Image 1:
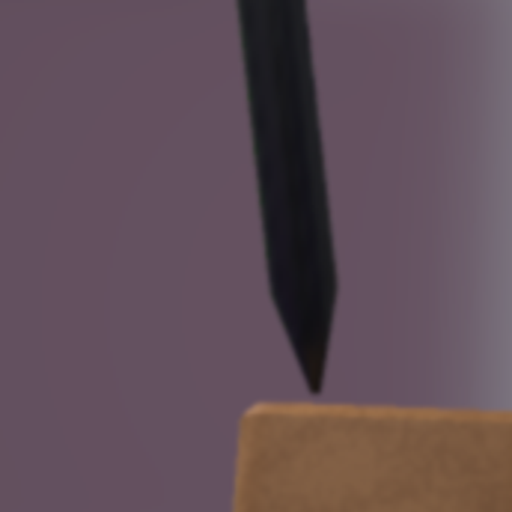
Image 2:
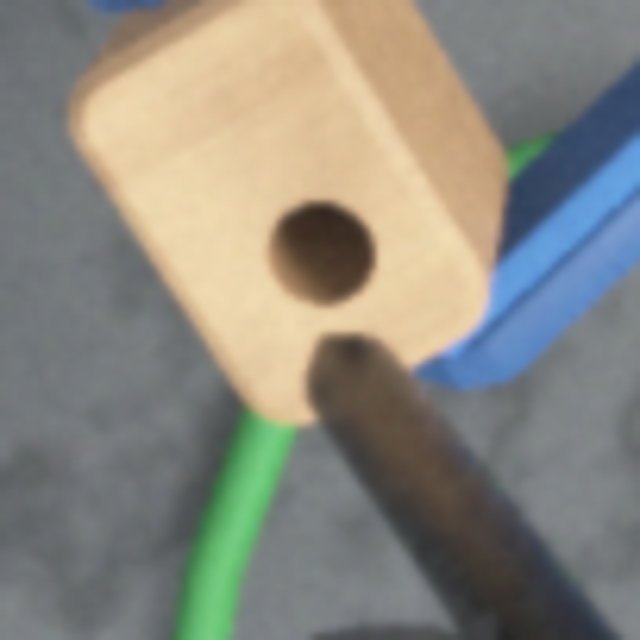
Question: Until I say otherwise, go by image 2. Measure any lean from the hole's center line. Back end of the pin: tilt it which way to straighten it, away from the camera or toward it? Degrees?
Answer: Away from the camera, 6°

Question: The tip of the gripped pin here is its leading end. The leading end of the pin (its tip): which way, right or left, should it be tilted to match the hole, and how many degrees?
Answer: Right, 16°

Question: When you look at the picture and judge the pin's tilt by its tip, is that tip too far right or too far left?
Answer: The tip is too far left.

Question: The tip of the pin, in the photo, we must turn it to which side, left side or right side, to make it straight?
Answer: right

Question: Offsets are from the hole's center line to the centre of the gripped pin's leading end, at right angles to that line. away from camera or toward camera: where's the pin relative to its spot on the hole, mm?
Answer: away from camera, 3.6 mm

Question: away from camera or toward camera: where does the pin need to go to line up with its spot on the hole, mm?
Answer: toward camera, 3.6 mm

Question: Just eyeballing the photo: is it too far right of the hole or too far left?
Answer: It's too far right.
